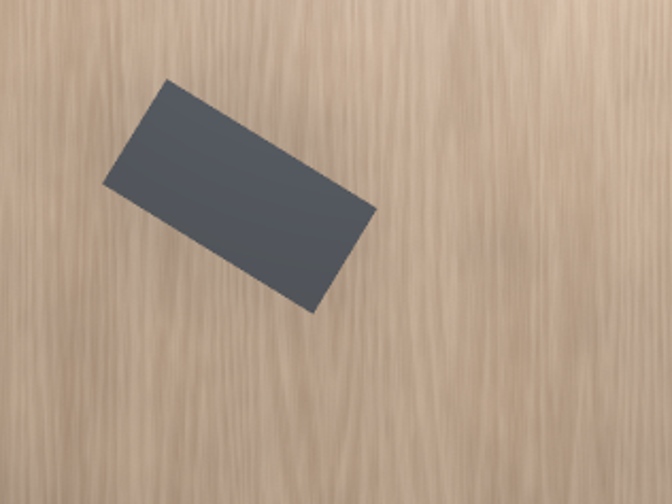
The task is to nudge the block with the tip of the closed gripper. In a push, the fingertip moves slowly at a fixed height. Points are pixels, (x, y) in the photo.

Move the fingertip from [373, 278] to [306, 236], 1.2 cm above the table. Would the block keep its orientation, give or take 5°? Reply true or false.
true
